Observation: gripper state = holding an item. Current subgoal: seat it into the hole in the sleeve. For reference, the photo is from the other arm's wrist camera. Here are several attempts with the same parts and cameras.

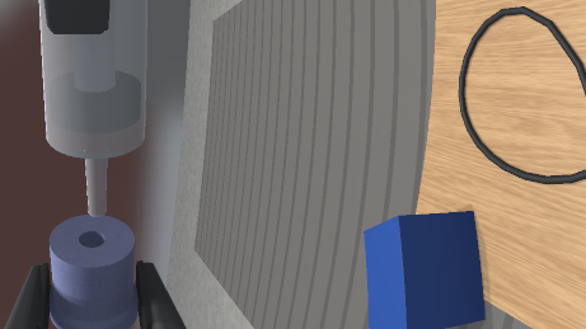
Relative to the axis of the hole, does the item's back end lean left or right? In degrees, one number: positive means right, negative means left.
0

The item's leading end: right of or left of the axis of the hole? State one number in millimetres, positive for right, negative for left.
+1.3
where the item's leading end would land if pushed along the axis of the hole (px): (97, 236)

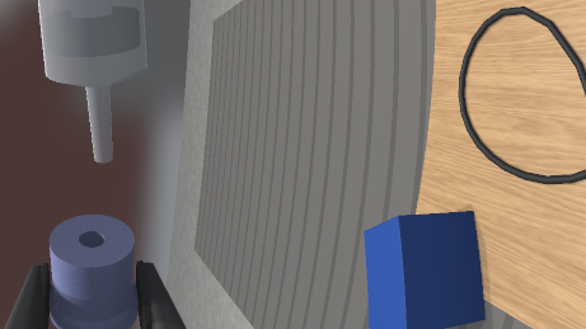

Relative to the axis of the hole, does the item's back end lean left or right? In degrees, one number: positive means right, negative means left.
-4

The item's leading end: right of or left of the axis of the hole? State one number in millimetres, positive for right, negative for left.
+2.8
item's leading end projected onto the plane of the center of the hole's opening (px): (104, 235)
